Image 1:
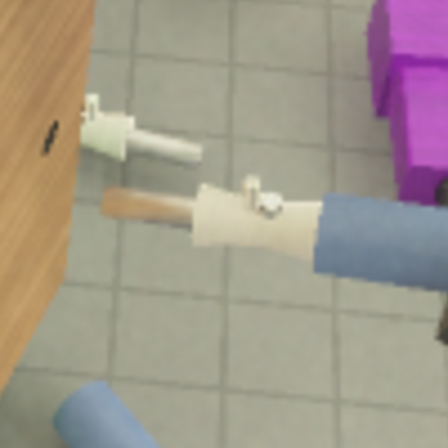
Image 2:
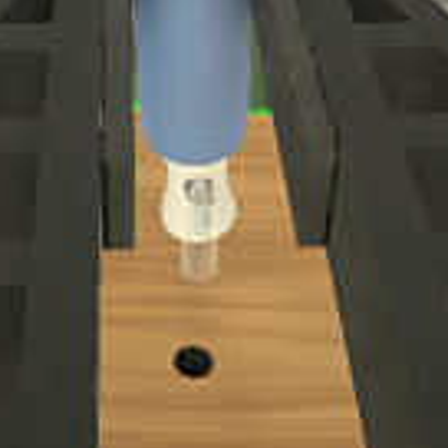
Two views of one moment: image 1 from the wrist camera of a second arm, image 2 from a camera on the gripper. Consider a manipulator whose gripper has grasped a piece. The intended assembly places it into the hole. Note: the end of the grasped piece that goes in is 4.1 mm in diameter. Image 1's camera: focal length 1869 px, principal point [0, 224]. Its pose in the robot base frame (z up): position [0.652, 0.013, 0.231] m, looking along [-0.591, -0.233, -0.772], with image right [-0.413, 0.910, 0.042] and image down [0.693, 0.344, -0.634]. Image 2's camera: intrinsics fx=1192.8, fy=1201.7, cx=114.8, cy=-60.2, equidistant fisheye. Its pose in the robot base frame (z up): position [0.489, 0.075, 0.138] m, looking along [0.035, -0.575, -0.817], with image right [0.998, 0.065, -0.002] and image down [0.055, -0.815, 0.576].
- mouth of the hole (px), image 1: [50, 139]
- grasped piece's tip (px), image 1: [105, 201]
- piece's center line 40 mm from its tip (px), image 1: [427, 248]
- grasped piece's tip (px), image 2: [199, 267]
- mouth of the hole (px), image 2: [193, 362]
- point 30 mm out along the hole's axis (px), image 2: [228, 183]
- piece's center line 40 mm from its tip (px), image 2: [193, 34]
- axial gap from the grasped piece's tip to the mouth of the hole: 8.1 mm
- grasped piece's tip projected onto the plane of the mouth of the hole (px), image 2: [191, 310]
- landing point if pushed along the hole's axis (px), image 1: [46, 179]
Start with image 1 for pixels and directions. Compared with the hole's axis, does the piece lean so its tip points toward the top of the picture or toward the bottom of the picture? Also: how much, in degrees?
down, 12 deg
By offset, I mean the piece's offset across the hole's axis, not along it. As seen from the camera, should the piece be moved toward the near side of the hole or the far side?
near
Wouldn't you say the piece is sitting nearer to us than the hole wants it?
No
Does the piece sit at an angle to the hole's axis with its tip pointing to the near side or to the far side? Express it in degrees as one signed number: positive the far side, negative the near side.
2
